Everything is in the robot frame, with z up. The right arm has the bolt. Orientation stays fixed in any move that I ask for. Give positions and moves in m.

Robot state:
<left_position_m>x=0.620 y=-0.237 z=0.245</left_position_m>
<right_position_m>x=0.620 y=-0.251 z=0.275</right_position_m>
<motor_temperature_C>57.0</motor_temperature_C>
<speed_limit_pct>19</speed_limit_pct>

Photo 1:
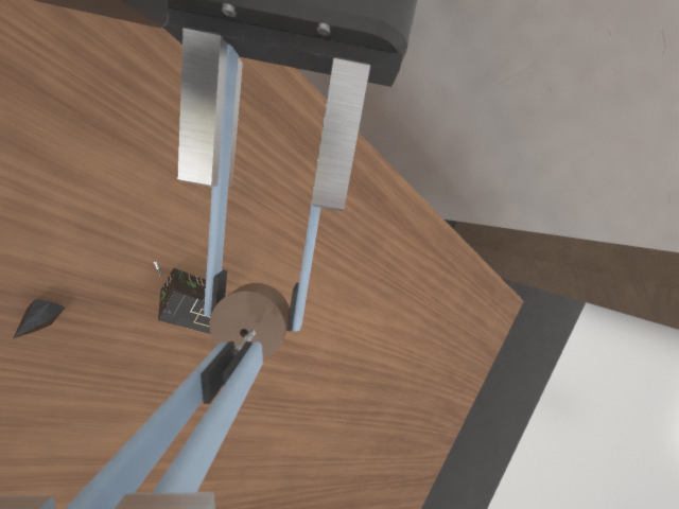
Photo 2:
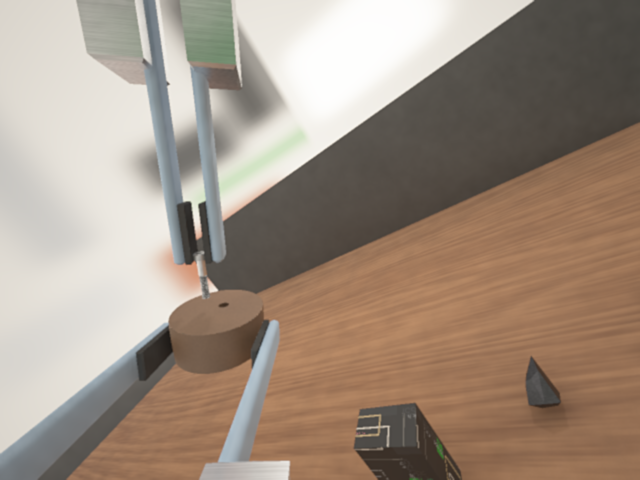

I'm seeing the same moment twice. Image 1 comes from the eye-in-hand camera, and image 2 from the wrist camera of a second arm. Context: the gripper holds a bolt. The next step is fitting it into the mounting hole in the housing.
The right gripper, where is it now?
x=0.620 y=-0.251 z=0.275
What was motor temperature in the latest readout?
57.0 C
